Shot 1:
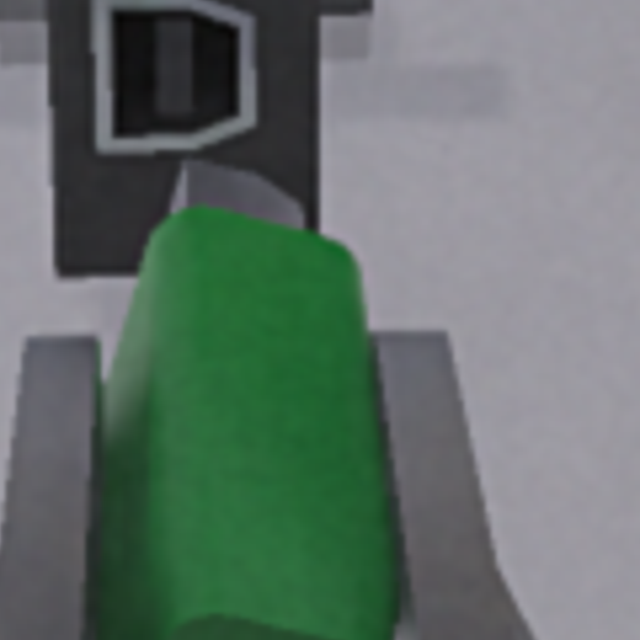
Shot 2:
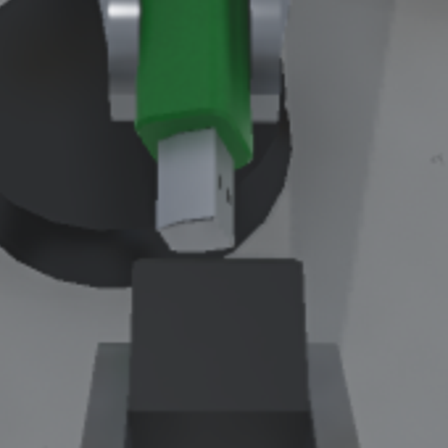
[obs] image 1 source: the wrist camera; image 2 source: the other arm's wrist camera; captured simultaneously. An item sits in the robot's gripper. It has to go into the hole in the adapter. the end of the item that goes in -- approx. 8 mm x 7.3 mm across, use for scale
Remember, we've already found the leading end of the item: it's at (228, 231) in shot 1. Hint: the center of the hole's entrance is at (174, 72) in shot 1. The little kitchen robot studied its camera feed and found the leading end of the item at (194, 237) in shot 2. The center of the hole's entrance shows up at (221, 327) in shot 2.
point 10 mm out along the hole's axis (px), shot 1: (175, 147)
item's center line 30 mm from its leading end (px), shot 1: (239, 523)
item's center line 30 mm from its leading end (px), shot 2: (195, 22)
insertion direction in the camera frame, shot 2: [0.00, 0.79, -0.61]
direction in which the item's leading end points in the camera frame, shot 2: [0.00, 0.80, -0.60]
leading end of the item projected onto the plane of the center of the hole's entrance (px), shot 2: (194, 342)
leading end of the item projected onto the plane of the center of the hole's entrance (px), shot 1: (223, 130)
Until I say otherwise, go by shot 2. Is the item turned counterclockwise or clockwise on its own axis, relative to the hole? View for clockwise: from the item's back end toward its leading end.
clockwise
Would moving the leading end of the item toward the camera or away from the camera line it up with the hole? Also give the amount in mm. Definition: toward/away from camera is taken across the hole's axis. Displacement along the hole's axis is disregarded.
toward, 4.0 mm
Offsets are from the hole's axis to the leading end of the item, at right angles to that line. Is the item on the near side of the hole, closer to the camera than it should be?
No
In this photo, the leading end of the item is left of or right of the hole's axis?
left
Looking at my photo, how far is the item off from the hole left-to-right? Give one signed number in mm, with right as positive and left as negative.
-3.0 mm
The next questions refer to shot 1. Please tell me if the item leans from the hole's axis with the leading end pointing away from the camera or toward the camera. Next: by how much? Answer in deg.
away, 1.0 deg
